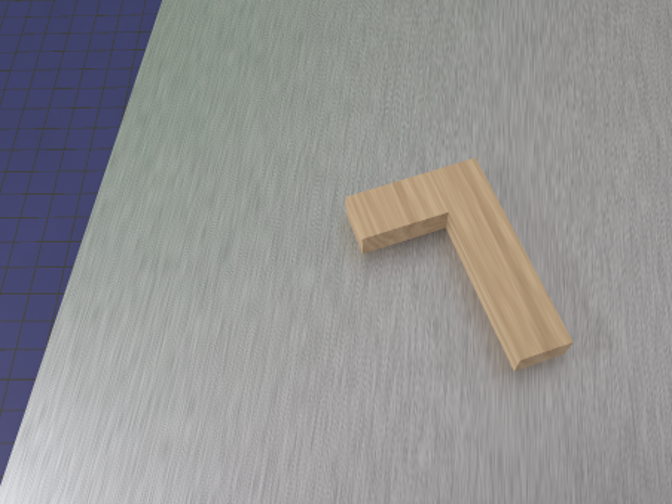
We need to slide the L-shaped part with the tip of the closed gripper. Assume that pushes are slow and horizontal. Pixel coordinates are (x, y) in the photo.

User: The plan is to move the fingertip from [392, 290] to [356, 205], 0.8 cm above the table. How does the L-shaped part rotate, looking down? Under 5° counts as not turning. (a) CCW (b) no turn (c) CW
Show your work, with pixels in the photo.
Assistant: In the photo, it goes mostly up.
The center of mass is at [463, 244].
The push's line passes left of the center of mass.
Pushing up, left of the center of mass, turns it clockwise.
Answer: c
